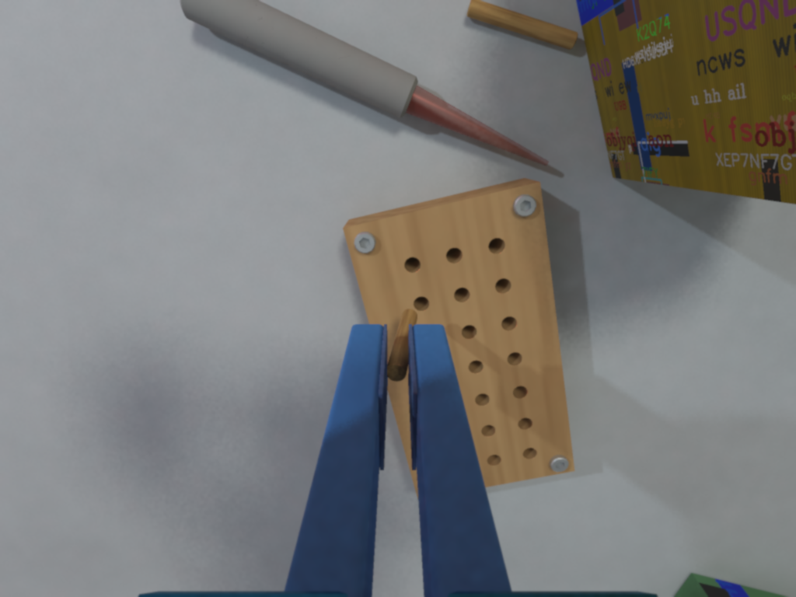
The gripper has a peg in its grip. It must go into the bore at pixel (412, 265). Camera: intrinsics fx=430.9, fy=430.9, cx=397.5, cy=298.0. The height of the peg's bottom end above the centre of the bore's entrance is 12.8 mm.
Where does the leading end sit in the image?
[409, 315]
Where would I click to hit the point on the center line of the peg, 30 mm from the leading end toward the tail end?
[397, 368]
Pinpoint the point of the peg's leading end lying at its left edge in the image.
[401, 316]
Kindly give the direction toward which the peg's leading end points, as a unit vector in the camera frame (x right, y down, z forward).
[0.12, -0.36, 0.93]
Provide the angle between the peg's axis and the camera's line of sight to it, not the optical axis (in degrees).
24°
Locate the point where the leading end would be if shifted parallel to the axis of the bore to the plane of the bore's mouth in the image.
[408, 300]
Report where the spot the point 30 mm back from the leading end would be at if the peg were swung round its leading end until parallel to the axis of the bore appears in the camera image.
[413, 366]
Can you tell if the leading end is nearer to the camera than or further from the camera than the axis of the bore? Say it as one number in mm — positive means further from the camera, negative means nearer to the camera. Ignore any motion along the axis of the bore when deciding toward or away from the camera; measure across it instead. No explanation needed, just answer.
11.4
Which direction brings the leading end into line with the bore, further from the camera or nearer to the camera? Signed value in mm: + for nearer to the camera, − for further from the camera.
11.4
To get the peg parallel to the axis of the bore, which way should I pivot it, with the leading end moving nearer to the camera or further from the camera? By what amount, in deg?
further, 1°
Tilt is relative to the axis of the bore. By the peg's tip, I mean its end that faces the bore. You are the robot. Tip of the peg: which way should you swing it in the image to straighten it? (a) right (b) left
b
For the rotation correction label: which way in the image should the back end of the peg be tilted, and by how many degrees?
Right, 7°
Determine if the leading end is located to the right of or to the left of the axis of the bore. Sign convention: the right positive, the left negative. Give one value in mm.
-2.2
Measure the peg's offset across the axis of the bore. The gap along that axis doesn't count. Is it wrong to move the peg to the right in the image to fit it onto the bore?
No
